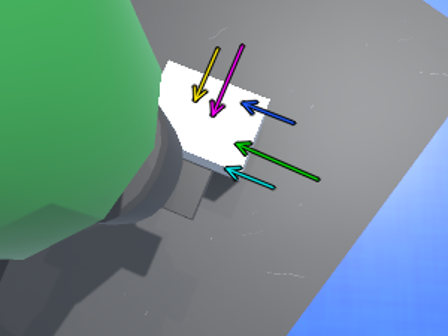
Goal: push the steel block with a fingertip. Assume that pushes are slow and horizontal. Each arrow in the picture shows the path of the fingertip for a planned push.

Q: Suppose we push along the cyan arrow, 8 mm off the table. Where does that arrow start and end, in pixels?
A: From [273, 187] to [226, 168]

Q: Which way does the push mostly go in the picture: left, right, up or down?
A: left

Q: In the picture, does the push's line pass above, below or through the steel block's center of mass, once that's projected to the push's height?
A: Below it

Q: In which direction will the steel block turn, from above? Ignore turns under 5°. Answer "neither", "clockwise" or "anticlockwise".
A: clockwise
